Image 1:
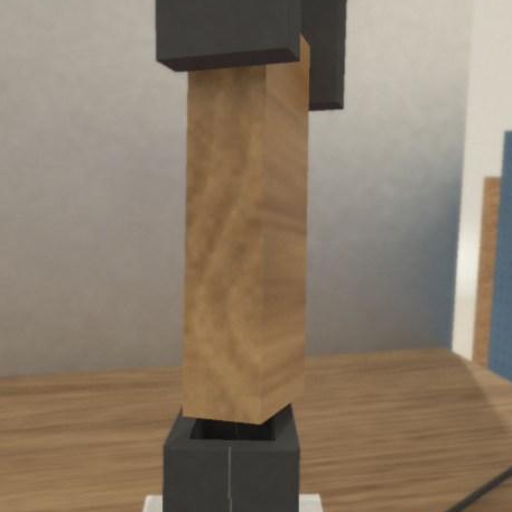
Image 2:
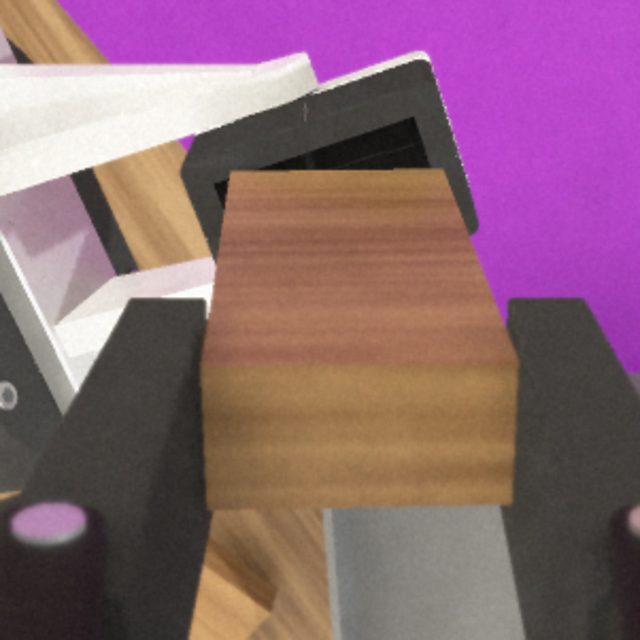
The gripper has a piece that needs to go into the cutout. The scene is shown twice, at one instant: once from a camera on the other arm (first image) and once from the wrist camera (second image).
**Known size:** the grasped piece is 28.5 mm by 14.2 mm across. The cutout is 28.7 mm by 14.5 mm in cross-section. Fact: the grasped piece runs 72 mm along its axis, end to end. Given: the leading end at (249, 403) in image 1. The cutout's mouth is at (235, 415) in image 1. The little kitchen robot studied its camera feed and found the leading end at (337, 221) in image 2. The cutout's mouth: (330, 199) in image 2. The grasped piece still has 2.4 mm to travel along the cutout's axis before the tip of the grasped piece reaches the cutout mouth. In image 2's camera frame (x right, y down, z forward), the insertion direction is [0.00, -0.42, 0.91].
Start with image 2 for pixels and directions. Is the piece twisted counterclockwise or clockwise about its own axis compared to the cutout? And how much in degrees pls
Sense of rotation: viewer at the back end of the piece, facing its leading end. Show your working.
Across its leading end, its midline runs from (232, 222) to (441, 220)
Matched to the cutout, that would run from (239, 255) to (437, 187)
So it's rolled about 19° clockwise
Final answer: clockwise, 19°

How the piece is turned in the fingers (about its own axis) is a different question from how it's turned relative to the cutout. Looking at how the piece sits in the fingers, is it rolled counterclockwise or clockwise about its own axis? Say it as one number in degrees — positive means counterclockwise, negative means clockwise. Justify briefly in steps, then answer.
Across its leading end, its midline runs from (232, 222) to (441, 220)
Square in the fingers, that would run from (232, 222) to (441, 220)
So it's rolled about 0°
Final answer: 0

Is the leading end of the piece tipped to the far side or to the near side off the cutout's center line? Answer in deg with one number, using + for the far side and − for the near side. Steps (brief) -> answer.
If it were straight, the piece would be seen about 17° from end-on
It's seen about 16° from end-on
Its back end leans 17 - 16 = 1° to the near side, so its leading end points to the far side
Final answer: 1

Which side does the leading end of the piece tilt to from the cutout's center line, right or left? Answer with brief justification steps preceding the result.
Leading end at (337, 221)
50 mm back along its center line: (351, 352)
If it were straight, that would be at (331, 358)
The difference has a component of 19.4 px right
At about 9.54 px/mm, that's 19.4 / 9.54 = 2.0 mm
Its back end leans asin(2.0 / 50) = 2° that way, so its leading end points left
Final answer: left

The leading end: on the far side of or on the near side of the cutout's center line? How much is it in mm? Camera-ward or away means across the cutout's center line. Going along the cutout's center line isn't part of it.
far side, 2.3 mm

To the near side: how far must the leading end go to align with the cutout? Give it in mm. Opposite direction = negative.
2.3

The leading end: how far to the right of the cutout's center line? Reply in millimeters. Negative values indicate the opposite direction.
1.1

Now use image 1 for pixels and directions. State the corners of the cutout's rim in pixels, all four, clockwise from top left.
(204, 396), (272, 397), (275, 441), (188, 439)

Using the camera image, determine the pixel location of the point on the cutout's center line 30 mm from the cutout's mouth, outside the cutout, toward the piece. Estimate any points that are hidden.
(237, 258)

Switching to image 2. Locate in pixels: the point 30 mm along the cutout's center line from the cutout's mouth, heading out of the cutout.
(326, 269)

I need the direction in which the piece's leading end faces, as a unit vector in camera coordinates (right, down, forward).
[-0.04, -0.40, 0.91]

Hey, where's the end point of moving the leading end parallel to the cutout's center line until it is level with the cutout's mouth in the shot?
(337, 216)

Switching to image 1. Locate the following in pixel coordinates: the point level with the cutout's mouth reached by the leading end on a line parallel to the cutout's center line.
(248, 416)
